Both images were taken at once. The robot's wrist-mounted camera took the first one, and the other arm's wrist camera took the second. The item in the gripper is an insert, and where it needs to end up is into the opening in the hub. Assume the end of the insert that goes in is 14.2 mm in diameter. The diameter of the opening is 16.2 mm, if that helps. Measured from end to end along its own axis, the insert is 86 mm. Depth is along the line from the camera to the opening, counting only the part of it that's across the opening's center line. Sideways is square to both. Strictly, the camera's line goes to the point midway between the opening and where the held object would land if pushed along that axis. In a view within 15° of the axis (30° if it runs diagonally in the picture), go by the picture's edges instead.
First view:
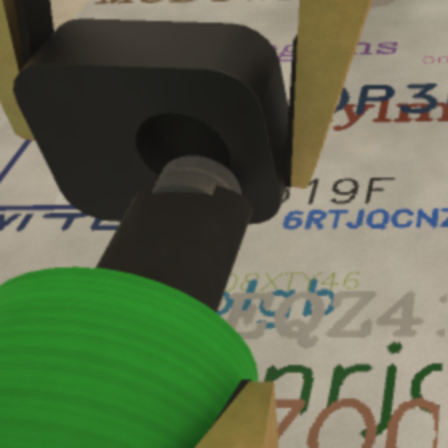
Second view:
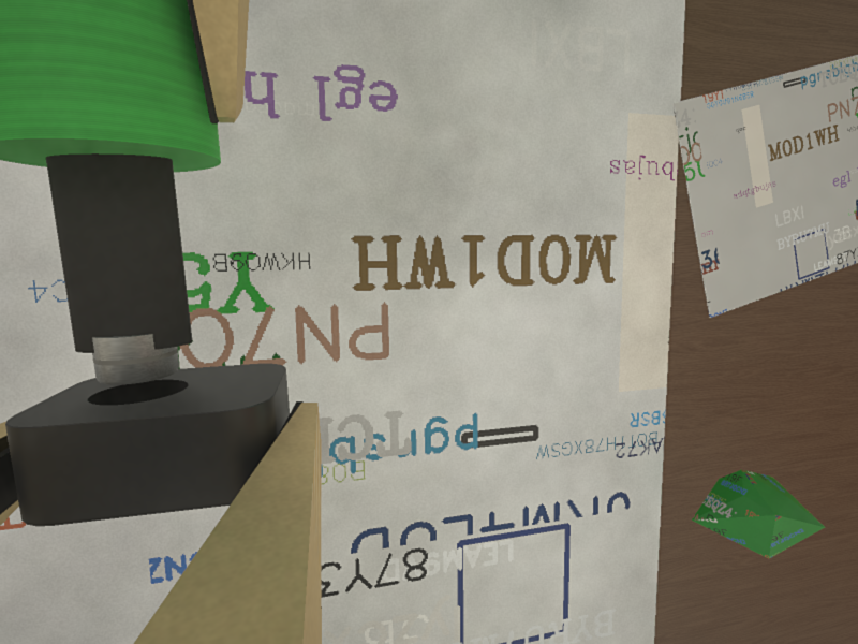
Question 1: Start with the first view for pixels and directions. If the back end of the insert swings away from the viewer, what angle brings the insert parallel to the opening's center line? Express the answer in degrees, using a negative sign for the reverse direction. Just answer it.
+1

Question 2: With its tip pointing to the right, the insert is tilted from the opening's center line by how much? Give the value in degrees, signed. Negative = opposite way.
+1

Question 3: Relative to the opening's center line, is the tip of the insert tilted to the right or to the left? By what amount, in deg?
right, 1°

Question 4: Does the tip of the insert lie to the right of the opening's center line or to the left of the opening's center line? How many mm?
right, 5.2 mm

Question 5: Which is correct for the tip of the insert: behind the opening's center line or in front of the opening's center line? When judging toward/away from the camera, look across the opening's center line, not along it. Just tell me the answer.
behind

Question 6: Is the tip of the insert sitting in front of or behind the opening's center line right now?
behind
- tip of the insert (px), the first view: [202, 186]
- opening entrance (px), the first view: [183, 152]
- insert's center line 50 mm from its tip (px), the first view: [99, 414]
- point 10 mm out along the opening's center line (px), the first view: [166, 187]
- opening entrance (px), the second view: [140, 391]
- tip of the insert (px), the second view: [139, 374]
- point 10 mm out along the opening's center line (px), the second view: [133, 338]
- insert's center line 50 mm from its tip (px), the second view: [103, 106]
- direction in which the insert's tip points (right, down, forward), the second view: [0.03, 0.99, 0.17]
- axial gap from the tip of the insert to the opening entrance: 1.7 mm
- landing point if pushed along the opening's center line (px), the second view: [140, 383]
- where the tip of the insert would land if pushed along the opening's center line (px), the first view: [205, 180]
